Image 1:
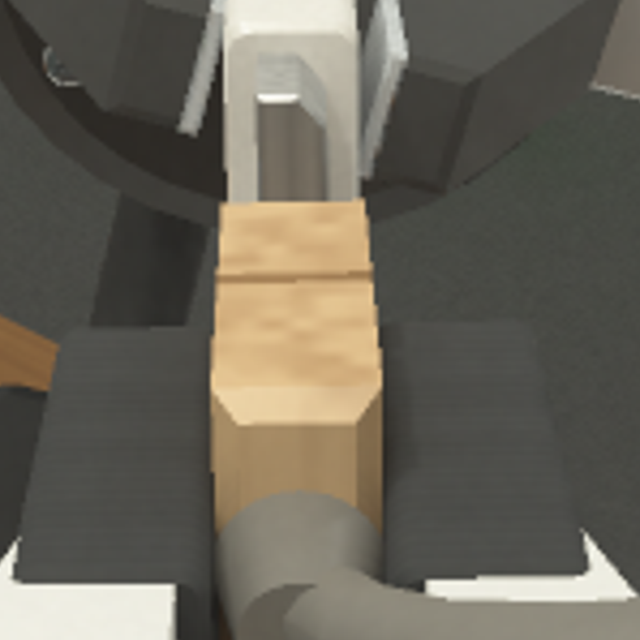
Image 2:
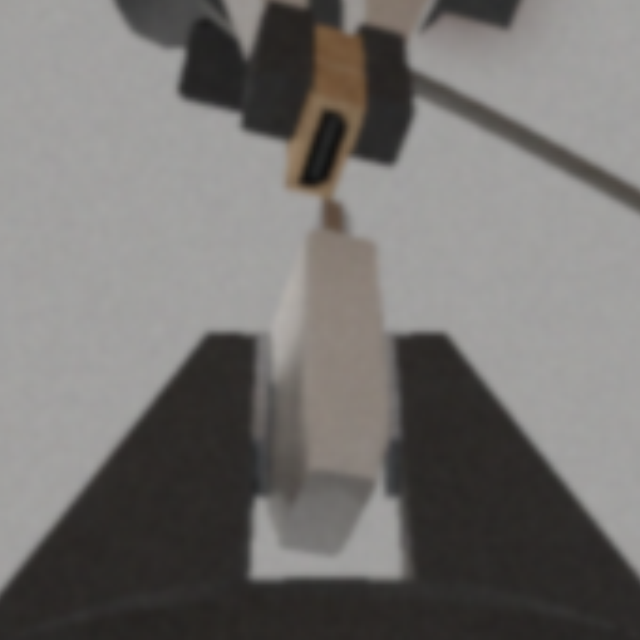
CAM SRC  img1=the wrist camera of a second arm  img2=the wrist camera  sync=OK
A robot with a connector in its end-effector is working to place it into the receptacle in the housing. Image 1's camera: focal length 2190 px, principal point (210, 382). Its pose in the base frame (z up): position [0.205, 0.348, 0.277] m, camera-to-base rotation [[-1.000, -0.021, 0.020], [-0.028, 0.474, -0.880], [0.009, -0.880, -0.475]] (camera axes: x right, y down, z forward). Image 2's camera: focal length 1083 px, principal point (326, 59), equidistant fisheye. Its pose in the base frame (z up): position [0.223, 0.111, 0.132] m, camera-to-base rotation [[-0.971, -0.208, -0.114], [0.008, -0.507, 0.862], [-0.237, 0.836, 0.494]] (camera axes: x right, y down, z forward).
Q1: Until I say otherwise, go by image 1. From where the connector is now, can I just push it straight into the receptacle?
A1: Yes. It's lined up and straight, so push it straight in.
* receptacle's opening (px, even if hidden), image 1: (295, 344)
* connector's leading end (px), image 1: (293, 200)
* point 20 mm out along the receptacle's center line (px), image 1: (293, 211)
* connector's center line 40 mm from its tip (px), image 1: (291, 19)
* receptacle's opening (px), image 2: (324, 150)
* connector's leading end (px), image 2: (324, 242)
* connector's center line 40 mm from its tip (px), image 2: (325, 481)
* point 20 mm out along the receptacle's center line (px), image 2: (324, 233)
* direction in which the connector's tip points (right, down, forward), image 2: [0.00, -0.47, 0.88]
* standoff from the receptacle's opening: 22 mm
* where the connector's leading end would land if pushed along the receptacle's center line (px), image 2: (324, 150)
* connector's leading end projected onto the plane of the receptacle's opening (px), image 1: (295, 344)
